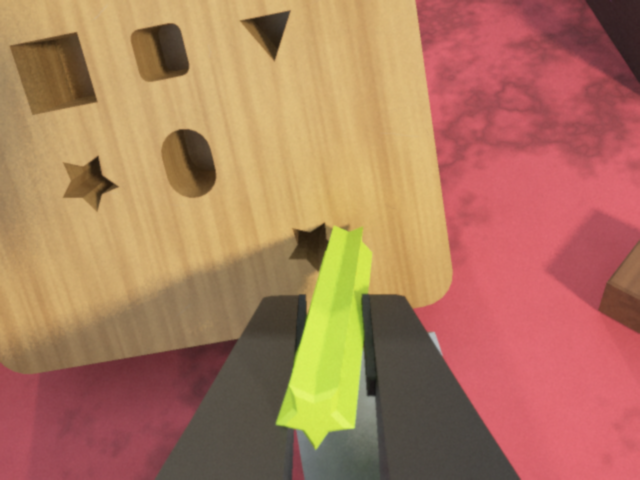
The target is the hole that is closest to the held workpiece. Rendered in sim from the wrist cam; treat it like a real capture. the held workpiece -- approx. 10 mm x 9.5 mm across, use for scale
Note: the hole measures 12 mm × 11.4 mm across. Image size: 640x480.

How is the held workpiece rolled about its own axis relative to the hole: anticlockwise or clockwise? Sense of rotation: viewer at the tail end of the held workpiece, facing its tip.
clockwise
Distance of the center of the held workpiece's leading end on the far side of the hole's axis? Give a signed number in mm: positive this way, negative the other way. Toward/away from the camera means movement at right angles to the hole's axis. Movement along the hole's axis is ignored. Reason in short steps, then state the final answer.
Tip at x=348, y=243, hole at x=313, y=246
Gap along the axis ≈ 4.3 mm
Pushed straight in, it lands at x=348, y=237
Its miss has a component of 7.9 px nearer to the camera
Scale that way ≈ 4.29 px/mm
Offset = 7.9 / 4.29 = 1.8 mm
So: -1.8
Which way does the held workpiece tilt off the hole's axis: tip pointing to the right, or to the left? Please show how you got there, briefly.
Tip at x=348, y=243
50 mm back along its center line: x=325, y=362
If it were straight, that would be at x=361, y=359
The difference has a component of 36.6 px to the left
At about 6.93 px/mm, that's 36.6 / 6.93 = 5.3 mm
Its tail end leans asin(5.3 / 50) = 6° that way, so its tip points to the right
So: right
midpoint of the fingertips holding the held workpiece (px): x=333, y=302
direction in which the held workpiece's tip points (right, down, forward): [0.11, -0.34, 0.93]
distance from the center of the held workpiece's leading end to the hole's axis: 8.0 mm
